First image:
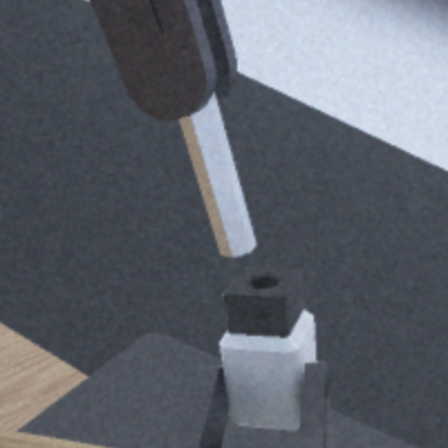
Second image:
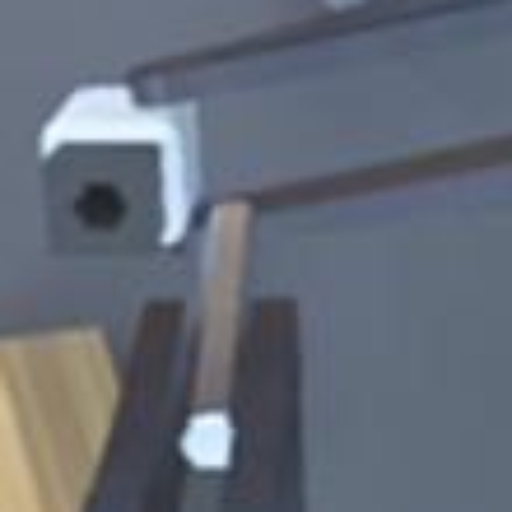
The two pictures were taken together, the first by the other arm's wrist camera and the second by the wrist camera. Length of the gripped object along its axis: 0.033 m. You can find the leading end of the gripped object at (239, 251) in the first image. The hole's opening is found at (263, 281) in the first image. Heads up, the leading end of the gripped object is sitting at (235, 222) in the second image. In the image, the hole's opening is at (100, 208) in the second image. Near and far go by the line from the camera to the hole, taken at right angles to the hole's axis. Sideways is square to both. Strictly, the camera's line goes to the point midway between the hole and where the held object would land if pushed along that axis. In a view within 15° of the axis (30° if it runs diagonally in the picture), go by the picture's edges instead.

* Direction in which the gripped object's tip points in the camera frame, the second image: [-0.05, -0.53, 0.85]
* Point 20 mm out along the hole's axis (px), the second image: (57, 281)
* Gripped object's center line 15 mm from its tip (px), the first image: (204, 131)
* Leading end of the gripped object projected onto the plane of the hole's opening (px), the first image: (247, 322)
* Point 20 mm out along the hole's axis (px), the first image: (250, 146)

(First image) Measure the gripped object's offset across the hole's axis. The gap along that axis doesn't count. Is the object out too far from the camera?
No
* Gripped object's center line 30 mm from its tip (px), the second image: (214, 418)
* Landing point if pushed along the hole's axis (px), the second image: (244, 188)

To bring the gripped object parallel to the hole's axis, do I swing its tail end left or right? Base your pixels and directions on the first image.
Right

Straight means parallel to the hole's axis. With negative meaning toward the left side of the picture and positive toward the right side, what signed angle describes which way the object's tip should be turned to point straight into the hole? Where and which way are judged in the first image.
-9°

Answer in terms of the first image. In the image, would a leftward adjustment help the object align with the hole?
No

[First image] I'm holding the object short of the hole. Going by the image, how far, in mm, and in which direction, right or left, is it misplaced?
2.9 mm, left
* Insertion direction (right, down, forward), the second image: [-0.02, -0.38, 0.92]

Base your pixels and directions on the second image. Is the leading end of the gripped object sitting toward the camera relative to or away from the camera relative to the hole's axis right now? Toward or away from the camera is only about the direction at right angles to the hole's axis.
Toward

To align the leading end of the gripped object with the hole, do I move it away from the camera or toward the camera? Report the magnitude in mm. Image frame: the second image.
Away, 7.5 mm
